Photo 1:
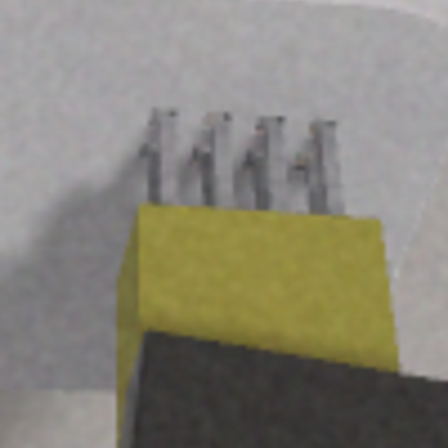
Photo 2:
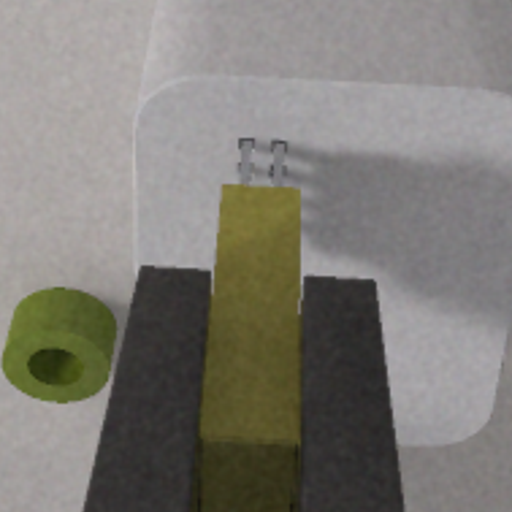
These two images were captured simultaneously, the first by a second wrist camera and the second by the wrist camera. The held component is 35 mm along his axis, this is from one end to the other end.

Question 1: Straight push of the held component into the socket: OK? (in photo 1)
Yes. It's lined up and straight, so guide it straight in.
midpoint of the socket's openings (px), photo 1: [237, 140]
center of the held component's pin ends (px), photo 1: [241, 143]
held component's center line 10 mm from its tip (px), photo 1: [249, 282]
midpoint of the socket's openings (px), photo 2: [261, 181]
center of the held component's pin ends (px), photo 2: [261, 181]
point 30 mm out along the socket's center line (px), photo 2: [248, 442]
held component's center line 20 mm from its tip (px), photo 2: [253, 341]
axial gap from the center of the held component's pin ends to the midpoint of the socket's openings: 0.2 mm
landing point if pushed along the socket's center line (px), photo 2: [261, 180]
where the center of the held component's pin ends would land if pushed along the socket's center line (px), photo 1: [240, 141]

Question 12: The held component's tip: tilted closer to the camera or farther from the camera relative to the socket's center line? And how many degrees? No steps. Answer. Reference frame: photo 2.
0°
